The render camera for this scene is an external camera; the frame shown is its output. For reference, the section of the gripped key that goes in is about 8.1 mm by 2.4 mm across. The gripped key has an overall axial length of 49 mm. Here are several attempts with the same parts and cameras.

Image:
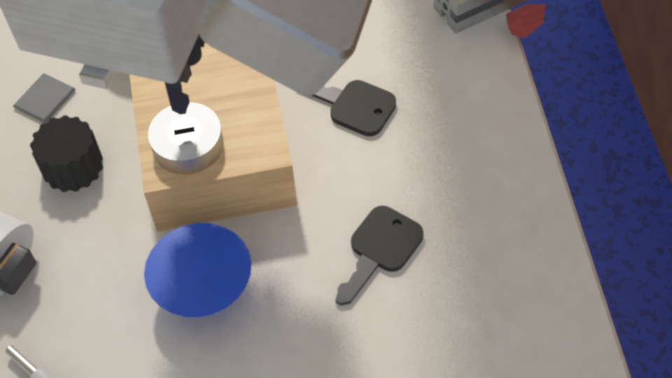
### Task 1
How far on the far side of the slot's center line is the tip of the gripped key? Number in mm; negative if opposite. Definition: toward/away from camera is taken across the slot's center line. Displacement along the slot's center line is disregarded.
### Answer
1.6

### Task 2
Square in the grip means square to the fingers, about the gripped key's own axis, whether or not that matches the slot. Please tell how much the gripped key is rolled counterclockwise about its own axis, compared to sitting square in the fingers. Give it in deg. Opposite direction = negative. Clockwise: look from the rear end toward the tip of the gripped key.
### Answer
27.3

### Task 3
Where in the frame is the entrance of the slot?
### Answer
(184, 130)

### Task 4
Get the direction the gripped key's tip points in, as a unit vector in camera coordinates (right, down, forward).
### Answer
[0.08, 0.68, 0.73]

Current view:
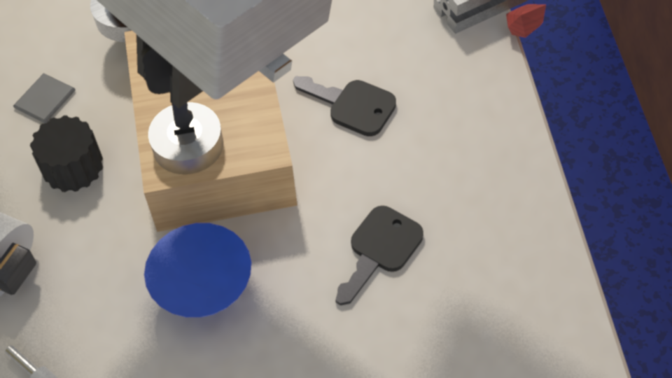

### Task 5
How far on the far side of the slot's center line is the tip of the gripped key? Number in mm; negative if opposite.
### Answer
1.5

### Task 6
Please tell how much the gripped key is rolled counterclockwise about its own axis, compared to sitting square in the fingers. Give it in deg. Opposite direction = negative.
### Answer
-28.6

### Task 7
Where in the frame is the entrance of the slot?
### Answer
(184, 130)

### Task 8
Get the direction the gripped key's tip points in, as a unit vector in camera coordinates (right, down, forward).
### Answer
[-0.03, 0.61, 0.79]

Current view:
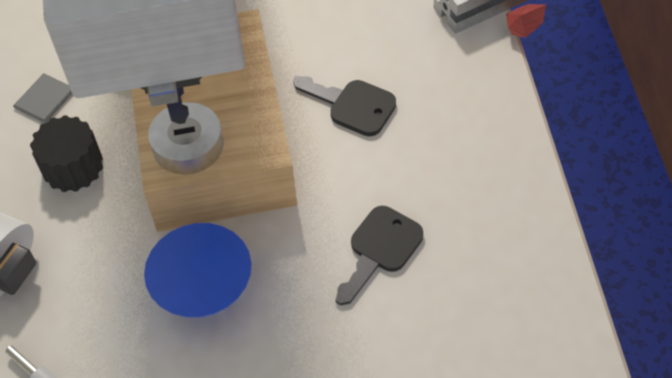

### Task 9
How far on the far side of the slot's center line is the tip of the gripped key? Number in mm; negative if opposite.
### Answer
0.0

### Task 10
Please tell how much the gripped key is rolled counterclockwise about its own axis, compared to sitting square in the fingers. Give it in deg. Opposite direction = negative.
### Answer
0.0

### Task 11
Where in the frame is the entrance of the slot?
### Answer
(184, 130)

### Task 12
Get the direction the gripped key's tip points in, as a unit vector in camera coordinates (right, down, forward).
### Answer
[0.03, 0.55, 0.83]

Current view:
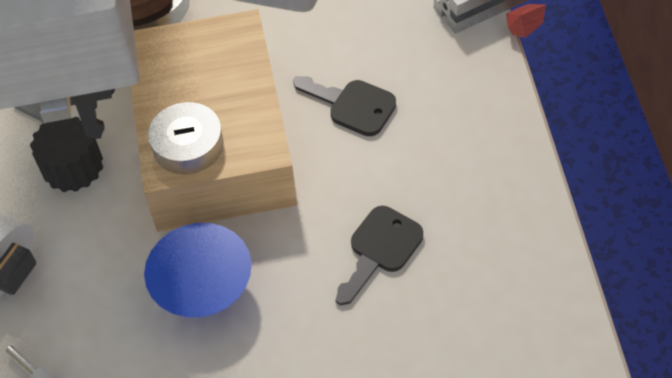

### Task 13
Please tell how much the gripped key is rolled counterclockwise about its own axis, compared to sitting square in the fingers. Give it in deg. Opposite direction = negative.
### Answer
-3.3

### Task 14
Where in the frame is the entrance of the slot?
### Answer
(184, 130)

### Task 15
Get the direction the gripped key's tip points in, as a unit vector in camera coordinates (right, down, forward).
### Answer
[0.03, 0.58, 0.81]

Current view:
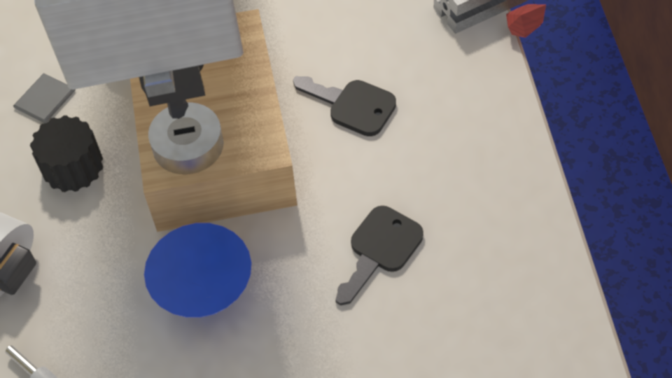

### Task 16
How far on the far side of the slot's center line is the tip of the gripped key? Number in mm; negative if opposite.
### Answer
0.0

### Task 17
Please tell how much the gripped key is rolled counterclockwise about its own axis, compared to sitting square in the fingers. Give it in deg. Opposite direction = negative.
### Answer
24.1

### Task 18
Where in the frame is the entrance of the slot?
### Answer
(184, 130)

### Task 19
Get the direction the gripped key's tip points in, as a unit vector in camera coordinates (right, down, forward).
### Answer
[-0.04, 0.44, 0.90]

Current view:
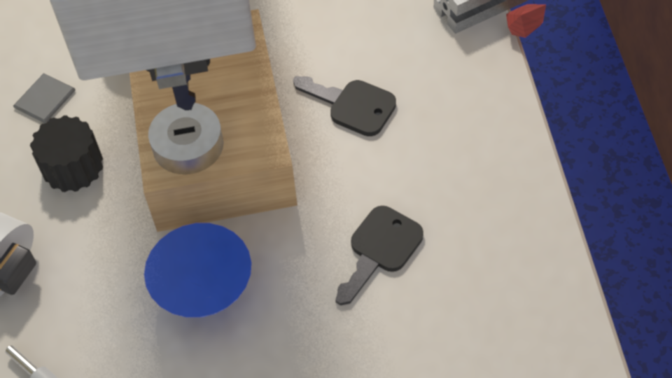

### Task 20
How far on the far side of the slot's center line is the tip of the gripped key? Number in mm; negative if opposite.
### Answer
-2.4

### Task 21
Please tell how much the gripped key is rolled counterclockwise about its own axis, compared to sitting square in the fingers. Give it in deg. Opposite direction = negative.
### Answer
-6.9

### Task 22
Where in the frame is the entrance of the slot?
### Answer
(184, 130)

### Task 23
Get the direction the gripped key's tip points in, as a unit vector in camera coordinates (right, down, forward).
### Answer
[0.03, 0.55, 0.83]

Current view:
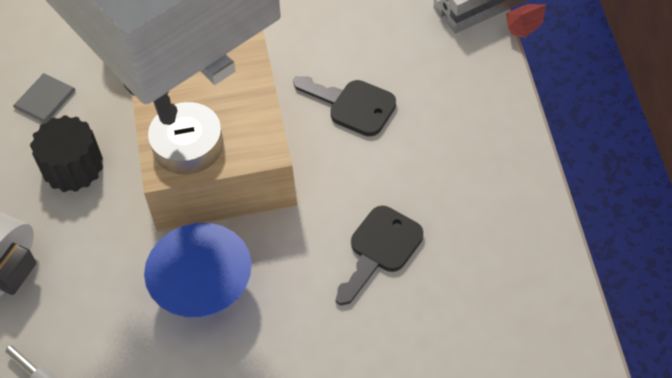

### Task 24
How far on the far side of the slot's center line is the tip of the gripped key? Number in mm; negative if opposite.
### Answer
-1.7

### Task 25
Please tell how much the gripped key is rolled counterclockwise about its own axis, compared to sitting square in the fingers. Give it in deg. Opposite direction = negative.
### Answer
-1.8

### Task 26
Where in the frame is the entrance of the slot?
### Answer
(184, 130)

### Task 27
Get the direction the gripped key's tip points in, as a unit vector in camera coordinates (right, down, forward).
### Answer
[0.08, 0.59, 0.80]

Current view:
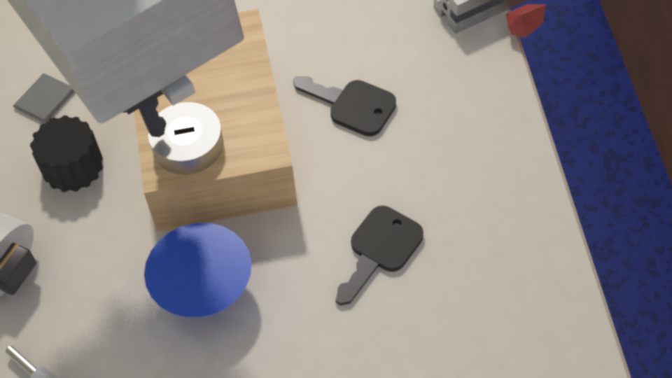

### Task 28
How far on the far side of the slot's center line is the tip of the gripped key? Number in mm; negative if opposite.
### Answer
-0.4

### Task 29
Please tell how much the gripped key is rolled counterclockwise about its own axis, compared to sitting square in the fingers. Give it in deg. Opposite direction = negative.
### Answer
0.0

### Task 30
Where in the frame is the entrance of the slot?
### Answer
(184, 130)

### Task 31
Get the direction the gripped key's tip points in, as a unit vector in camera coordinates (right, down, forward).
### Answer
[0.09, 0.53, 0.84]
